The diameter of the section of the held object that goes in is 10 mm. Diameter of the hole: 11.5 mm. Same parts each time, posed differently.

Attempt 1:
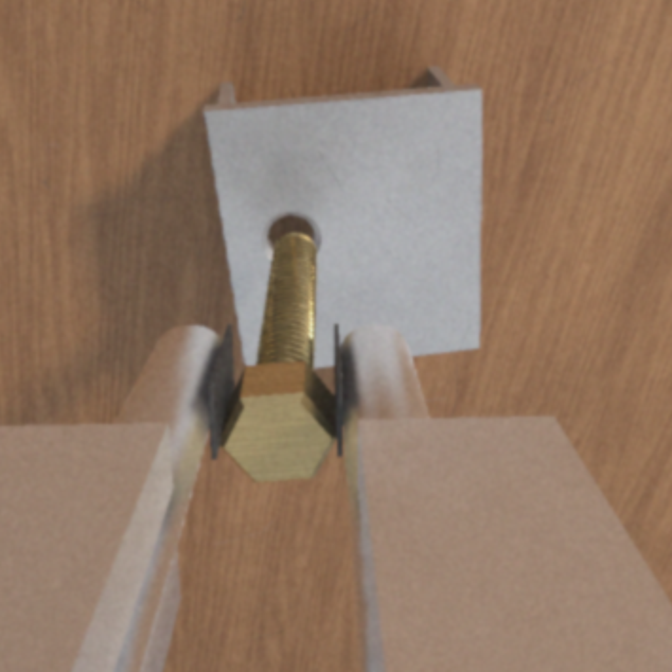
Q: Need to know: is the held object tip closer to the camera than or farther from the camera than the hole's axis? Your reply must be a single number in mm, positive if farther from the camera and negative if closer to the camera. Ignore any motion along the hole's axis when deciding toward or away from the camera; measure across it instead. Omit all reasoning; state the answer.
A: -3

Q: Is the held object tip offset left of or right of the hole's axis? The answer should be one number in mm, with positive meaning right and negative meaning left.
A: 0

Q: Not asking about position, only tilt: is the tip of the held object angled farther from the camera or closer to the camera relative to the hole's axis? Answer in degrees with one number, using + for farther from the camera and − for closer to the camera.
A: 1
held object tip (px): (295, 252)

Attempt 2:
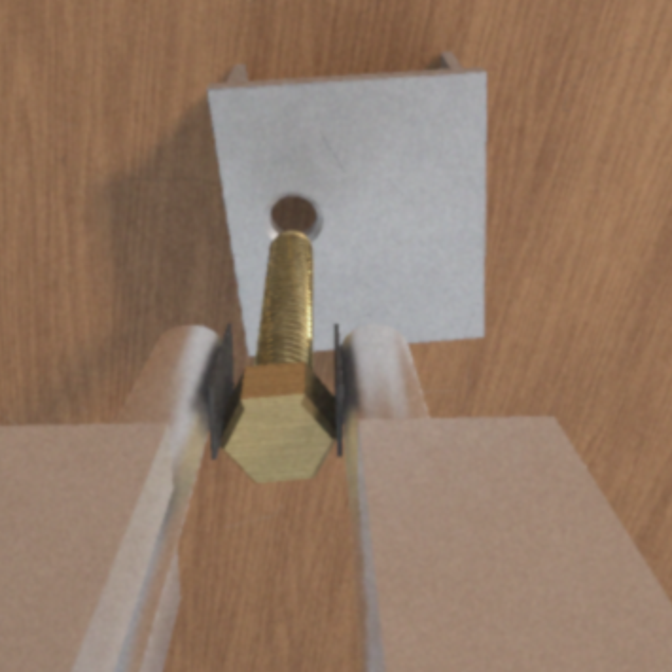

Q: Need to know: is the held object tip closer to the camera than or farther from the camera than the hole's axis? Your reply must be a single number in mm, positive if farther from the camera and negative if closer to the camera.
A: 0

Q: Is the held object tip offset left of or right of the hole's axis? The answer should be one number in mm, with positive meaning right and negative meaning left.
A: 0

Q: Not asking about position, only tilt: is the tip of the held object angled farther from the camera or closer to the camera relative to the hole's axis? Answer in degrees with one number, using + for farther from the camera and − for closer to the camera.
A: 0
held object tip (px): (291, 250)

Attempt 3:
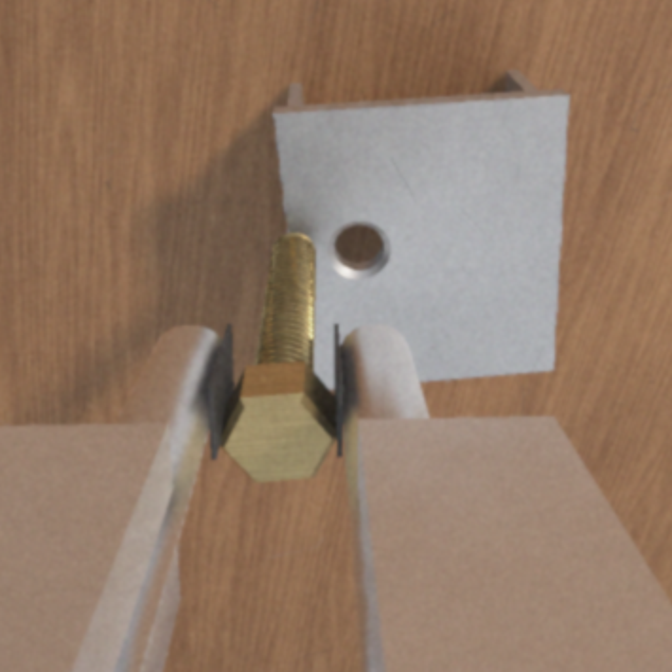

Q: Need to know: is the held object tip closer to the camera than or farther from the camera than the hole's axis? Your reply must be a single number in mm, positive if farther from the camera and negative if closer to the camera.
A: -1

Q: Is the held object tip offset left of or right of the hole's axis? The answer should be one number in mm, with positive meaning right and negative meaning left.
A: -14

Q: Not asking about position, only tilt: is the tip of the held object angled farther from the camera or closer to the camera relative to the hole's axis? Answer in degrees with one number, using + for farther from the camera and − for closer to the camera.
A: 0
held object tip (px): (294, 252)

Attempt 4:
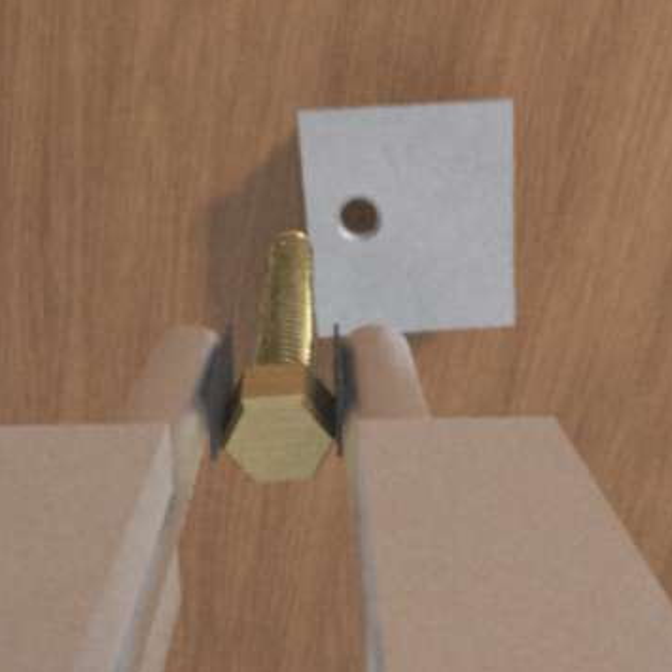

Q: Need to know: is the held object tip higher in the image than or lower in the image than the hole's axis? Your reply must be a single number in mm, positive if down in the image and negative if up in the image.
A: -7

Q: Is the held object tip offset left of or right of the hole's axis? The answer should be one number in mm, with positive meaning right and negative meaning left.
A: -13

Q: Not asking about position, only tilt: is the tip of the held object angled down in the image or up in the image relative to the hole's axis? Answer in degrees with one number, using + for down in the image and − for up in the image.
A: -10
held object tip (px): (291, 250)

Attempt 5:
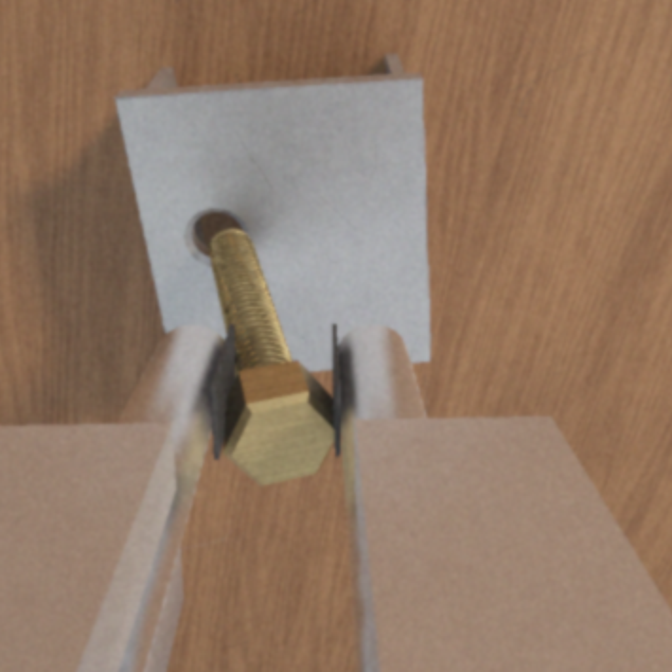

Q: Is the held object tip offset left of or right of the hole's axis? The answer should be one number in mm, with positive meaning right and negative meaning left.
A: 3
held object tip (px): (231, 249)

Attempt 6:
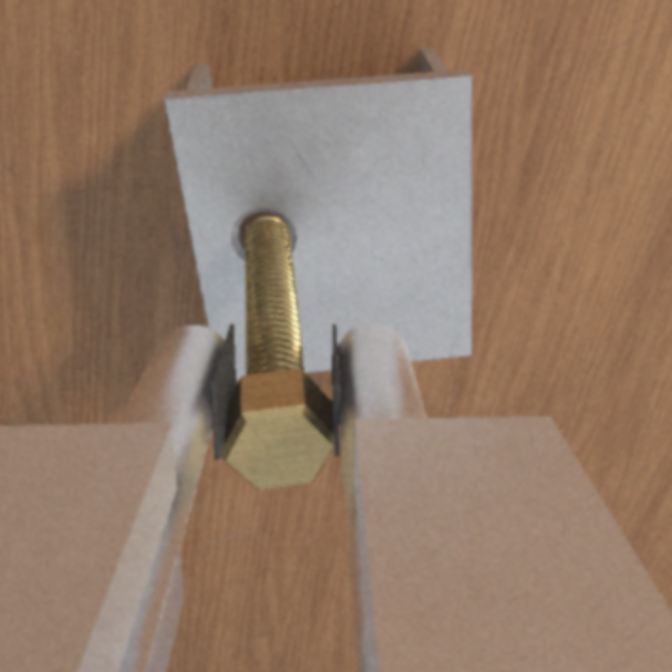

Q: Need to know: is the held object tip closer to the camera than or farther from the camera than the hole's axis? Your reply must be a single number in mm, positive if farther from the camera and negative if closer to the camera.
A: -1

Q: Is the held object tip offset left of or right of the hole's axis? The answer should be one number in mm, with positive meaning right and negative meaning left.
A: 1

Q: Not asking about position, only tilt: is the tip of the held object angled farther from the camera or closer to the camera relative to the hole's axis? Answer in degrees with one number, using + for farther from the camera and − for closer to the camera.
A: -2
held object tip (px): (267, 235)

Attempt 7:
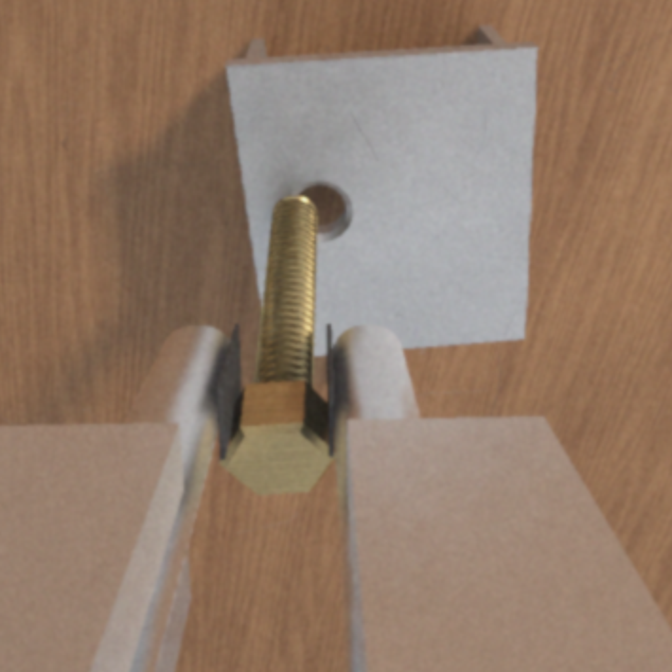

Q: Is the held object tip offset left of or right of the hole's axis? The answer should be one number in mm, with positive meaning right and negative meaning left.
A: -5

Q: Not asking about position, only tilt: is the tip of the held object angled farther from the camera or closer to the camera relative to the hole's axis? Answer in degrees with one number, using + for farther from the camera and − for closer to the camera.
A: -10
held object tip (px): (295, 214)
